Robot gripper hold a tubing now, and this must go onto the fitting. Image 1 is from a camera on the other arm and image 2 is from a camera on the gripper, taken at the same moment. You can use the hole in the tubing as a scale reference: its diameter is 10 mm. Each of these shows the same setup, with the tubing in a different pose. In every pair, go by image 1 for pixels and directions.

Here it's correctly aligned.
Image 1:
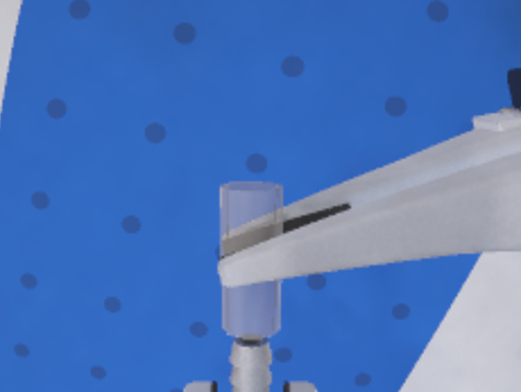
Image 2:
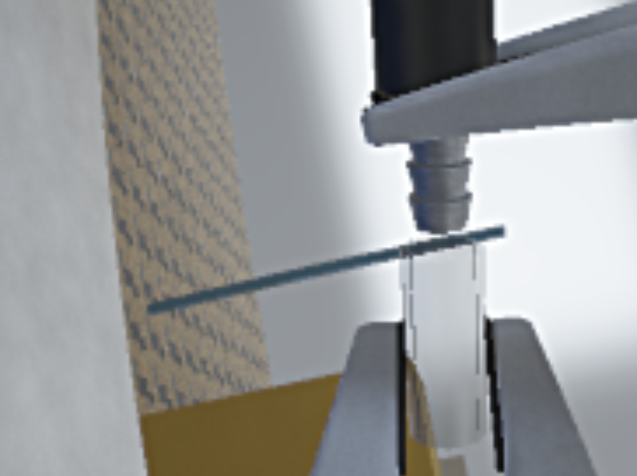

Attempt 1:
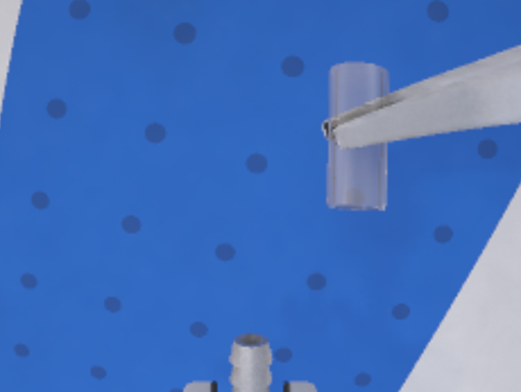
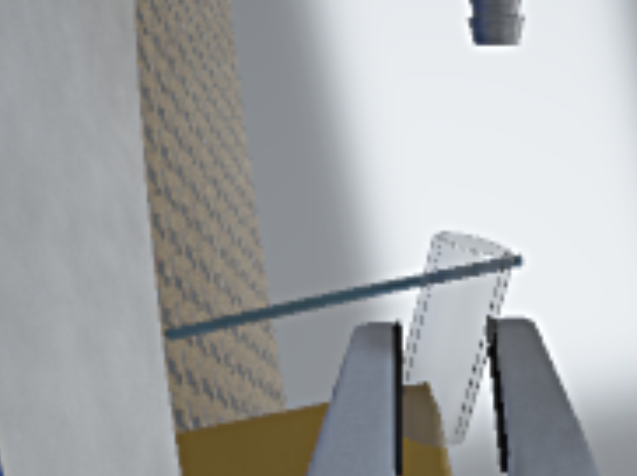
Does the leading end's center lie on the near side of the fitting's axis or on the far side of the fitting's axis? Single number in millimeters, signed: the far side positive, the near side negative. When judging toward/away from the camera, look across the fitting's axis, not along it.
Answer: 7.7

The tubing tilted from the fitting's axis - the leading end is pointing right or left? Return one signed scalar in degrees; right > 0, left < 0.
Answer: 0
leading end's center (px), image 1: (355, 208)
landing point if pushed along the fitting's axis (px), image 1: (347, 331)

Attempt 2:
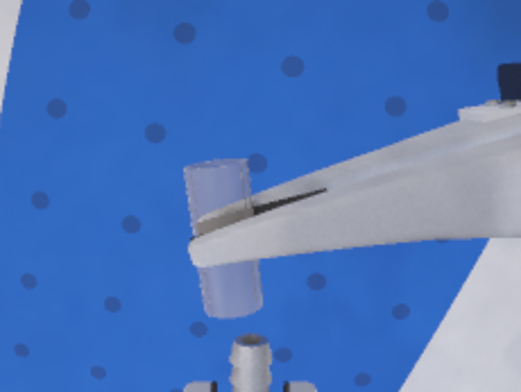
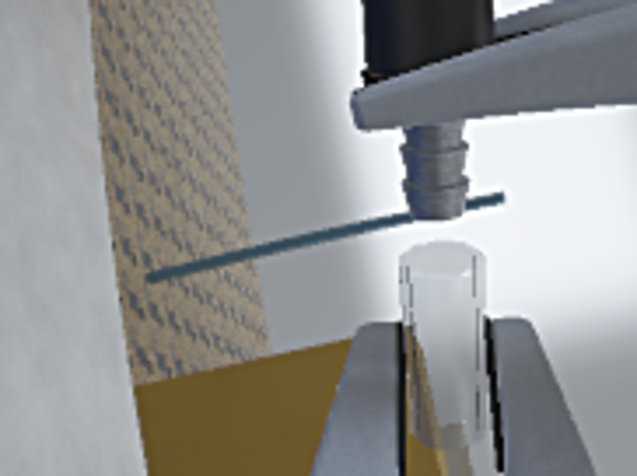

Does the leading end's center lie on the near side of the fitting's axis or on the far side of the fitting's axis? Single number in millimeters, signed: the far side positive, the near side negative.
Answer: -0.4

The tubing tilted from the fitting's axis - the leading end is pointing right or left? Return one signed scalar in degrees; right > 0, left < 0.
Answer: 6
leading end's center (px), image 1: (233, 307)
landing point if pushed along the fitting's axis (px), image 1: (234, 340)

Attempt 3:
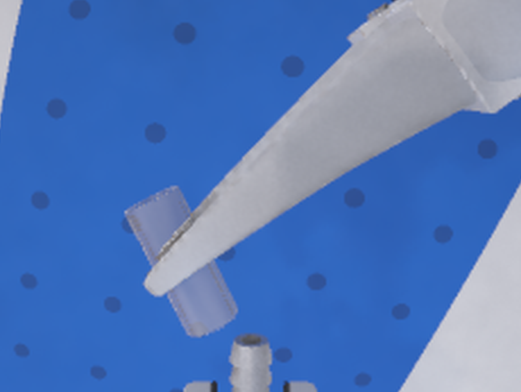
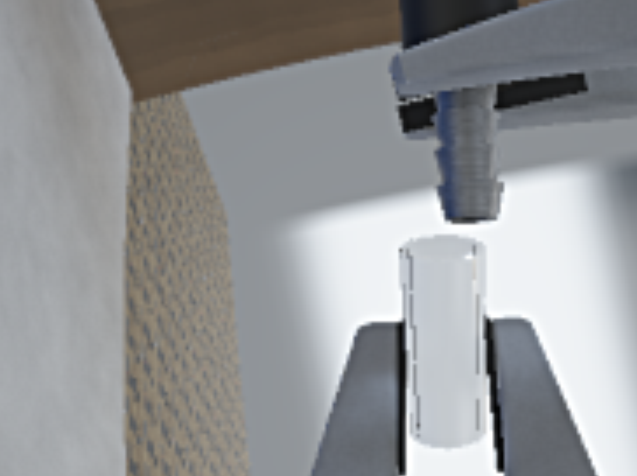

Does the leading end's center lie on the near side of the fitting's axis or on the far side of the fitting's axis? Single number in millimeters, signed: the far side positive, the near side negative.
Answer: 4.4

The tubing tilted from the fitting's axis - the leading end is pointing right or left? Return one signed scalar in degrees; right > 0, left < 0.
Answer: 24
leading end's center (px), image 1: (212, 321)
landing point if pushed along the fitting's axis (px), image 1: (213, 332)
